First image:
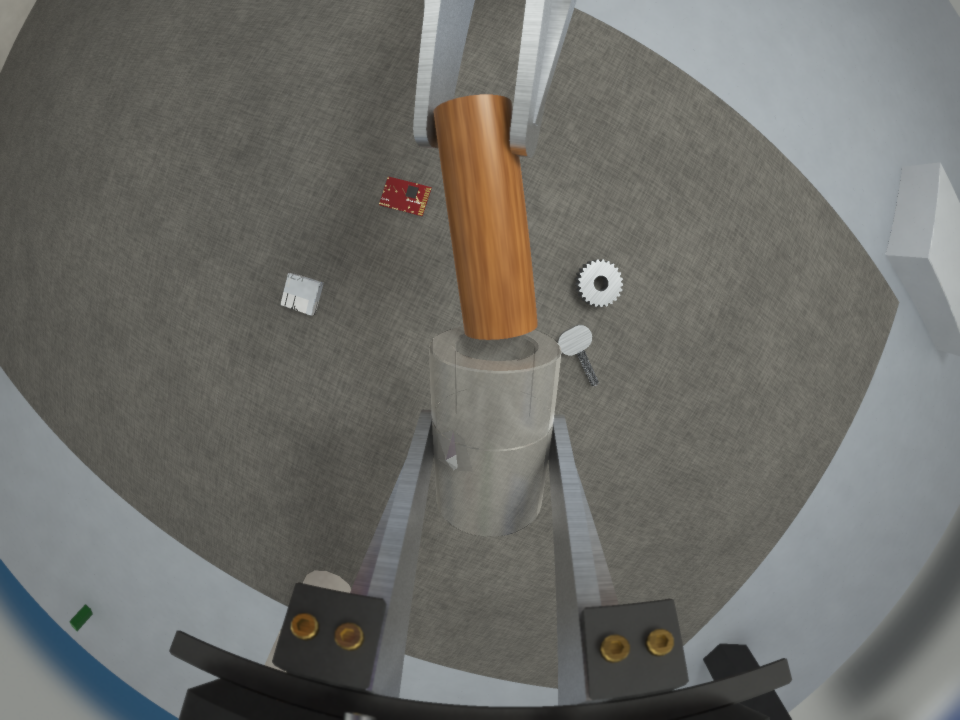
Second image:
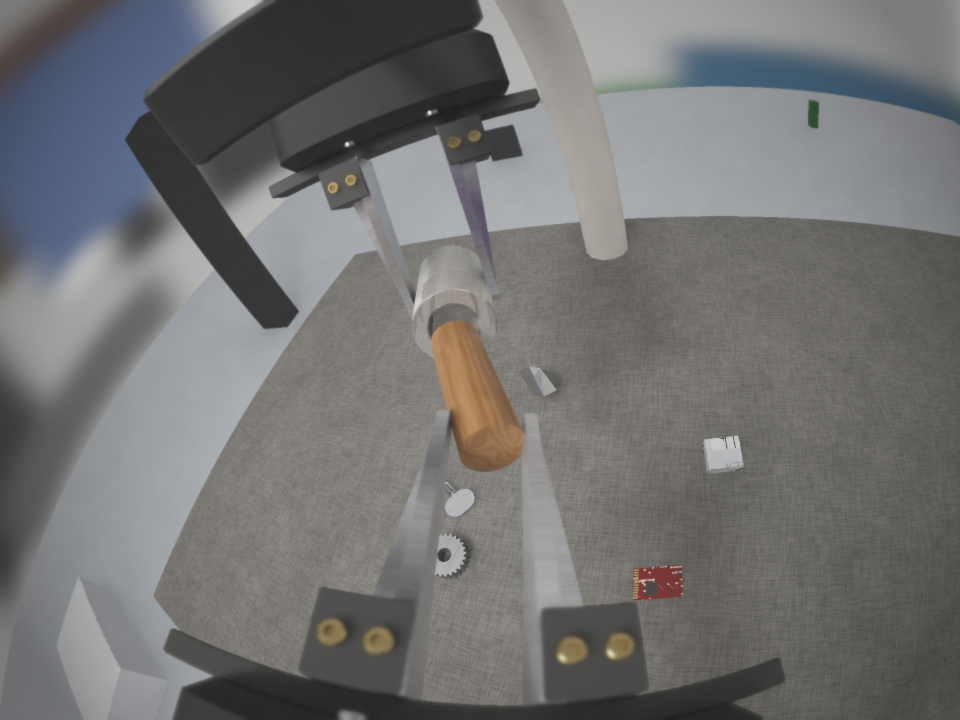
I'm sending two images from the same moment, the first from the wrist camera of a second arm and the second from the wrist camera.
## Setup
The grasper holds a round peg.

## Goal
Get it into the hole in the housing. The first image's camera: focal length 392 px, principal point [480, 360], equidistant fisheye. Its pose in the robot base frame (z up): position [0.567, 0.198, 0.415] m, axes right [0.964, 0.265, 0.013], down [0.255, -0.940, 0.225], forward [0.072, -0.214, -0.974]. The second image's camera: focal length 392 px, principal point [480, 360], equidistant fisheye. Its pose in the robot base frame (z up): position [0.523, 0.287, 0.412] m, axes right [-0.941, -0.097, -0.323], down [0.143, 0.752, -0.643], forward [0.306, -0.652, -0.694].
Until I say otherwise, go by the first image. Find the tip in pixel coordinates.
[501, 327]
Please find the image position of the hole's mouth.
[495, 343]
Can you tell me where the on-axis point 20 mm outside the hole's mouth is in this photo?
[497, 263]
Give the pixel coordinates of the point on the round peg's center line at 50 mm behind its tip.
[476, 131]
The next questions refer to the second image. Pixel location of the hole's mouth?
[454, 328]
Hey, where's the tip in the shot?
[455, 342]
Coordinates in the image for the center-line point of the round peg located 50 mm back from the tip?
[487, 433]
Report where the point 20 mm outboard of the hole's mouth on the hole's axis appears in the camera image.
[456, 357]
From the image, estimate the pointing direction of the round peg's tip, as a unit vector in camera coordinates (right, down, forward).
[-0.23, -0.55, 0.80]
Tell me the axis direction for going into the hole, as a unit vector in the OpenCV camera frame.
[-0.08, -0.57, 0.82]
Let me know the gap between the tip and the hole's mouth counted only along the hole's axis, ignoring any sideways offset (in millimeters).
3 mm
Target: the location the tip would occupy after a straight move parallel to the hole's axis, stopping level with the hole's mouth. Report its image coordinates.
[455, 338]
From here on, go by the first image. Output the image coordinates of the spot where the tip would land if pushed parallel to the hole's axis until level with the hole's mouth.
[500, 337]
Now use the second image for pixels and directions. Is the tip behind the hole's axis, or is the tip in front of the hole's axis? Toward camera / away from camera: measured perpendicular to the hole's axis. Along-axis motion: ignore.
behind
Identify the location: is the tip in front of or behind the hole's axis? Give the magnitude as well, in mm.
behind, 5 mm
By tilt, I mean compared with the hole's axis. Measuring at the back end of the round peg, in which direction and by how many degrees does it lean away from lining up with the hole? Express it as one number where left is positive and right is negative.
-9°
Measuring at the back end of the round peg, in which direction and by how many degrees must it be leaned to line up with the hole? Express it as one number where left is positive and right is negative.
+9°
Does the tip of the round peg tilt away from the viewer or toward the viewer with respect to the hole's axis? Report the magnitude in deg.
0°
